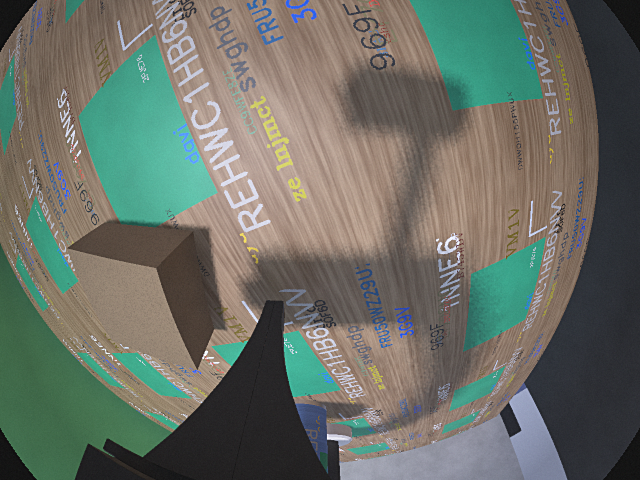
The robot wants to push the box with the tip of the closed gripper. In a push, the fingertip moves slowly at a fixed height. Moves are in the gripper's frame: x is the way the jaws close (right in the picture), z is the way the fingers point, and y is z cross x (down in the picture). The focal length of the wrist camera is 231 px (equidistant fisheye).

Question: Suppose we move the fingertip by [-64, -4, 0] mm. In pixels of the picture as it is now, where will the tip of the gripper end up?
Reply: [180, 293]

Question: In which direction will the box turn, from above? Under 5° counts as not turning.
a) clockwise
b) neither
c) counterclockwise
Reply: b

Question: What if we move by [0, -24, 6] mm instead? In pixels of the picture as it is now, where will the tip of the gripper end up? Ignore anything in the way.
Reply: [274, 266]
